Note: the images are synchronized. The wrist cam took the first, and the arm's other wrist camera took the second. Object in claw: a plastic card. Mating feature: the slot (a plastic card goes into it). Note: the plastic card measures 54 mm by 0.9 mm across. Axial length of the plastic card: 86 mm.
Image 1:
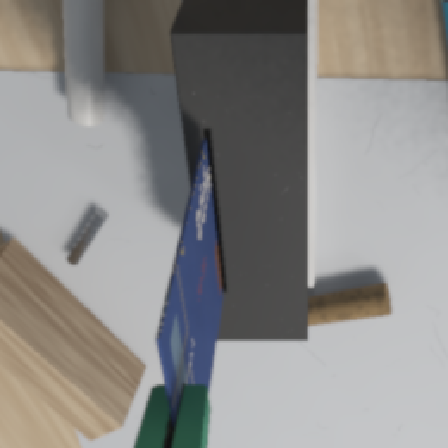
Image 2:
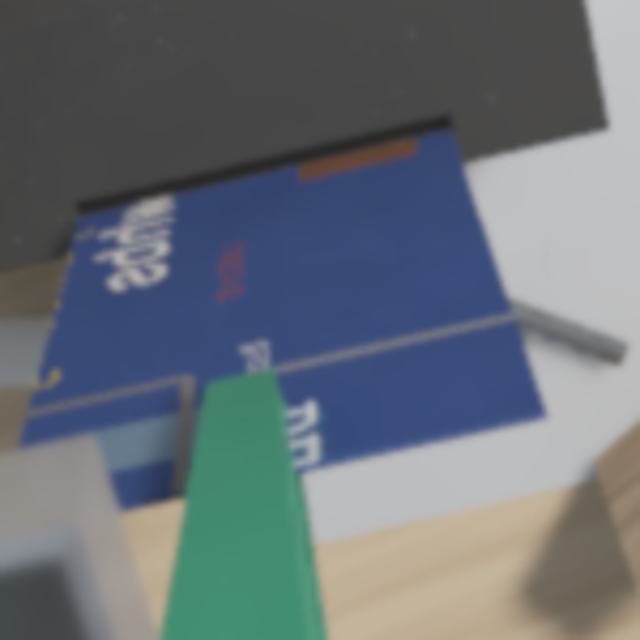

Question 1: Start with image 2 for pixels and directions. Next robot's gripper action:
It's lined up and straight, so push it straight in.
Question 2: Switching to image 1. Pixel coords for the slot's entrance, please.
[215, 217]
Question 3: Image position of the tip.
[213, 225]
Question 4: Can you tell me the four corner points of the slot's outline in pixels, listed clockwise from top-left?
[202, 130], [209, 130], [225, 289], [220, 289]
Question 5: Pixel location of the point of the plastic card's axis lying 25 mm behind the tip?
[205, 272]
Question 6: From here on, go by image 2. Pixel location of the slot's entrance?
[261, 168]
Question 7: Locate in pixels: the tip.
[264, 177]
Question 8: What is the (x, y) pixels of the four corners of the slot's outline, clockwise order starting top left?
[78, 205], [445, 118], [447, 130], [81, 217]
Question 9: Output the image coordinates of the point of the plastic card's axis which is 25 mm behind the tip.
[265, 242]
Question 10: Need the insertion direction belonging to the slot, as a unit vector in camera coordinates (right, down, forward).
[0.00, -0.35, 0.94]
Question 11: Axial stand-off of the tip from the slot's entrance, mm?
3.7 mm
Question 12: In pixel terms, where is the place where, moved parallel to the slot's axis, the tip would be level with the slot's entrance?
[264, 168]
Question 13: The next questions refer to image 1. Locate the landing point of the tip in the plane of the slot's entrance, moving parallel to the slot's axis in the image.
[214, 218]
